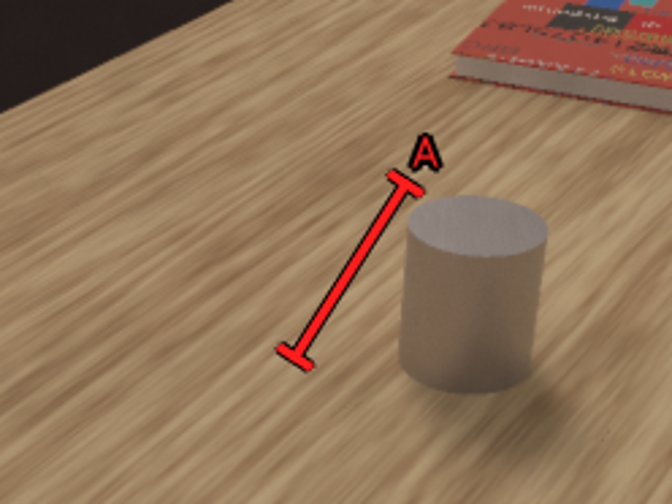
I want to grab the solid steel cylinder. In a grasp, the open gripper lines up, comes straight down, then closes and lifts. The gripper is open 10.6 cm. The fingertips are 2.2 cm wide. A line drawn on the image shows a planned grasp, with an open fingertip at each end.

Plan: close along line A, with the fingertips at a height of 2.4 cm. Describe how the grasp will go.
The fingers miss it, and close on air.
